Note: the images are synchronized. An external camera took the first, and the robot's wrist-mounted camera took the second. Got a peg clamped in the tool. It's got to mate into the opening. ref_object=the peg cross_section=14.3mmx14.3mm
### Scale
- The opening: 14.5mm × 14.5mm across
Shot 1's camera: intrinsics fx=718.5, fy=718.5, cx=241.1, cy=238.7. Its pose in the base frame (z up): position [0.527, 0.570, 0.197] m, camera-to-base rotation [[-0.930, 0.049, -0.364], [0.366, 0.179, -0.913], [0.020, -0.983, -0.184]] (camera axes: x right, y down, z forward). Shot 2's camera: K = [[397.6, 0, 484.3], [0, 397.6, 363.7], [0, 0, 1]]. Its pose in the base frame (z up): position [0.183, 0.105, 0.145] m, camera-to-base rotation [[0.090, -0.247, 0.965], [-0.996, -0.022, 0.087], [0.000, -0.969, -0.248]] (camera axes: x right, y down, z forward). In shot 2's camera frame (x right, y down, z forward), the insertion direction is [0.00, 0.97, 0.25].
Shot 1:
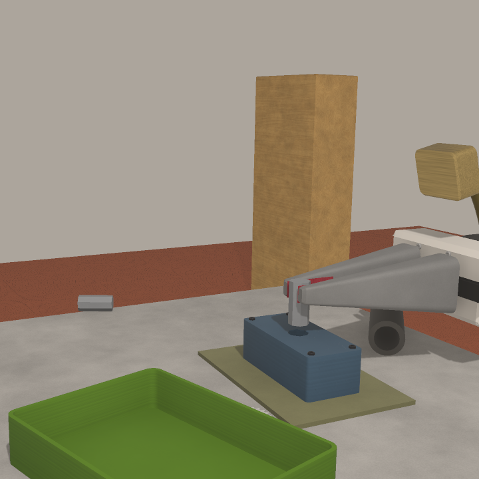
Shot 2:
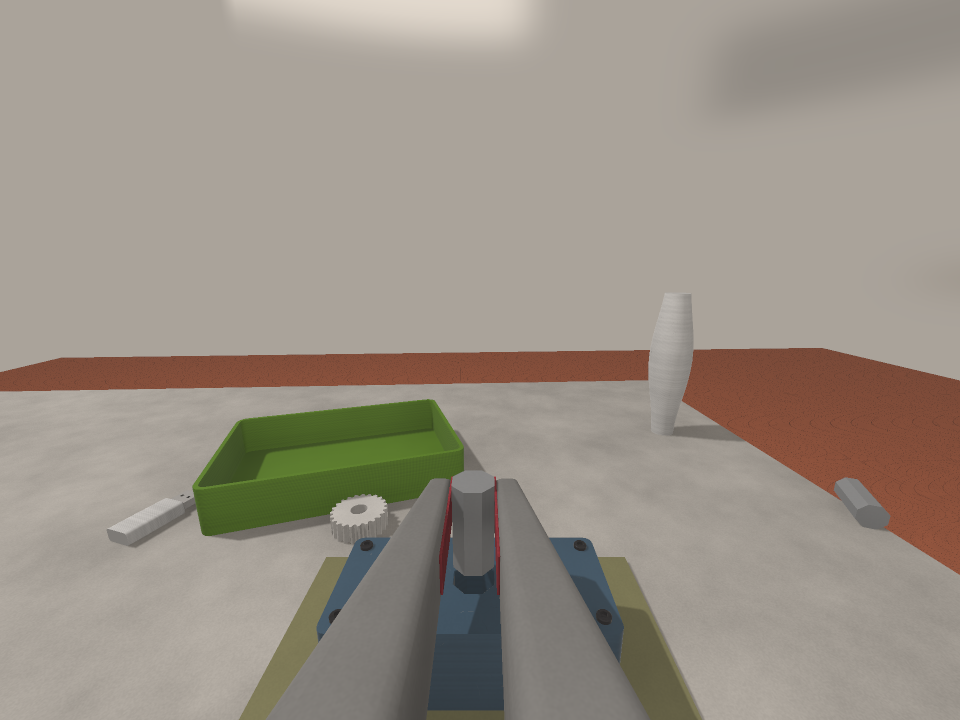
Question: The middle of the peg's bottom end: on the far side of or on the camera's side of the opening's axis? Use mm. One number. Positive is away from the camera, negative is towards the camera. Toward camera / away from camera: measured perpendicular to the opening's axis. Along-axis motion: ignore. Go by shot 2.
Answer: 0.0

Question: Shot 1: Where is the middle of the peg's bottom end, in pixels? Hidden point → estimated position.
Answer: [298, 323]

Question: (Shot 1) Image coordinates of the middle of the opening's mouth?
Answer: [298, 332]

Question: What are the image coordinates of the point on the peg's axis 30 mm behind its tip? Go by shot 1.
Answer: [299, 283]

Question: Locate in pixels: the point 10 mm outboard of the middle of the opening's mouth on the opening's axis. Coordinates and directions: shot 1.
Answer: [298, 319]

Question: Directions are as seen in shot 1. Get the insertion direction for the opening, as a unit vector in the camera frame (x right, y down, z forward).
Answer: [-0.02, 0.98, 0.18]

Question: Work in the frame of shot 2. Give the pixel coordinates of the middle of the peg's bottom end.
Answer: [473, 560]

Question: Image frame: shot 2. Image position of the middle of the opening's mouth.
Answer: [474, 577]

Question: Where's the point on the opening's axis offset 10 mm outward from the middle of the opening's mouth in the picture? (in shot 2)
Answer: [473, 554]

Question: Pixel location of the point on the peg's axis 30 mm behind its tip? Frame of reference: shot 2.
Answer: [473, 485]

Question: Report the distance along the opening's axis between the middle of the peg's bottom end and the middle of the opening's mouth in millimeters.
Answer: 7.1 mm

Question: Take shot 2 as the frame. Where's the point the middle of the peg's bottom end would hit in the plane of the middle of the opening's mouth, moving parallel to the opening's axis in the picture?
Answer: [474, 577]

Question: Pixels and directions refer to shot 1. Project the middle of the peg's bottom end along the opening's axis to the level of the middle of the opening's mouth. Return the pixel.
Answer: [298, 332]
